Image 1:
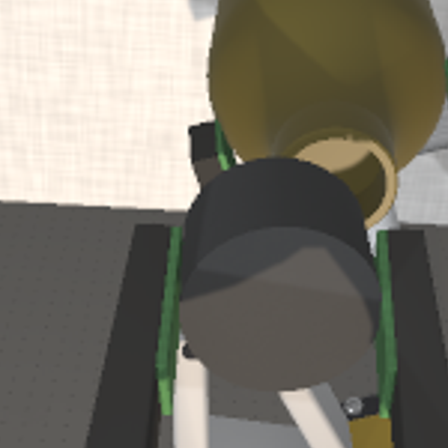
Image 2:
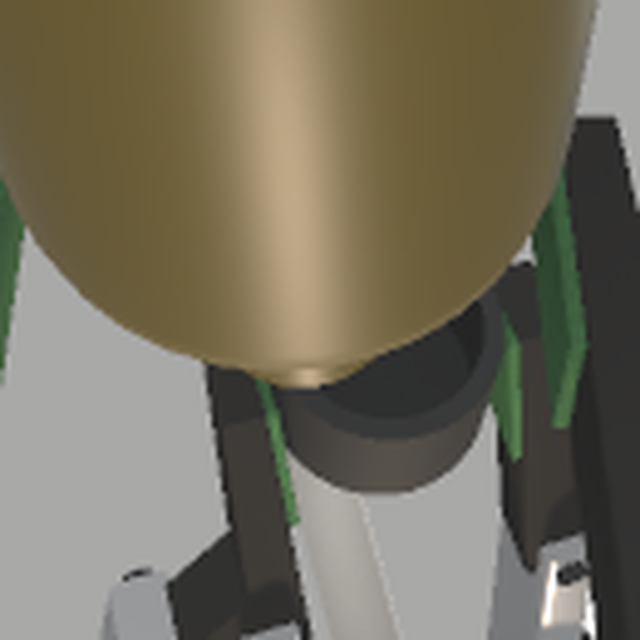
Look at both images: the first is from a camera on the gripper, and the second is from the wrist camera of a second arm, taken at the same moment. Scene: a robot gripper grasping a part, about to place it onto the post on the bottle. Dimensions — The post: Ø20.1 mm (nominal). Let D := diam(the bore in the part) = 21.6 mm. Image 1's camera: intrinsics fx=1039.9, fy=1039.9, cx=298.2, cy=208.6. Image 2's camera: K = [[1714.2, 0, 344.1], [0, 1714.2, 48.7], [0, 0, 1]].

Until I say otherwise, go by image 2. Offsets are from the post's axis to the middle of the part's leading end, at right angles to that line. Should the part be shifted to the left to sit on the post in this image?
Yes
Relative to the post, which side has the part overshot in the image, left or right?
Right
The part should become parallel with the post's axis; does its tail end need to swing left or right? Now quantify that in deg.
right, 3°
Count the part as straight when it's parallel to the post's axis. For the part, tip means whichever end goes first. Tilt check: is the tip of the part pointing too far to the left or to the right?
right
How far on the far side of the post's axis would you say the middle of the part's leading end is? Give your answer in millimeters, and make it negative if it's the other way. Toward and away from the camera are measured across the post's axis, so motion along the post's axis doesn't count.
3.2
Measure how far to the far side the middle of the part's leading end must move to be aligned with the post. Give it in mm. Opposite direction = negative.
-3.2
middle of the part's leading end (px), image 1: [274, 236]
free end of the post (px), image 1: [335, 185]
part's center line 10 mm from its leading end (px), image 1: [278, 275]
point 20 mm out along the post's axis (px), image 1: [340, 255]
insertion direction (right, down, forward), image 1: [-0.01, -0.51, 0.86]
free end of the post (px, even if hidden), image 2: [302, 293]
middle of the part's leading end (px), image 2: [387, 324]
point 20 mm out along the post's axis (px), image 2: [308, 366]
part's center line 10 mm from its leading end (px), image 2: [381, 359]
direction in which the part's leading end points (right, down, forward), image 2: [0.04, -0.54, -0.84]
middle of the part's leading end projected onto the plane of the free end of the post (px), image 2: [388, 260]
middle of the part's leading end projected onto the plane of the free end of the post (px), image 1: [276, 179]
